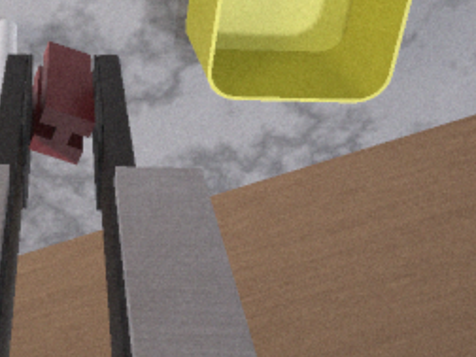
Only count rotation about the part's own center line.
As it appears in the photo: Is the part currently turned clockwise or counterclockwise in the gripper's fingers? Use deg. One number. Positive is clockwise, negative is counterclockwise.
+20

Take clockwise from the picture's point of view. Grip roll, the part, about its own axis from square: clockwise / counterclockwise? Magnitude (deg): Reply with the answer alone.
clockwise, 20 degrees

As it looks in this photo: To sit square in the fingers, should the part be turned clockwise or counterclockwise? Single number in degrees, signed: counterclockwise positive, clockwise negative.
+20

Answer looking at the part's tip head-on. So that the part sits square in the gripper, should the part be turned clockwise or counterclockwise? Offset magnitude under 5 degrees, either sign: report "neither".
clockwise
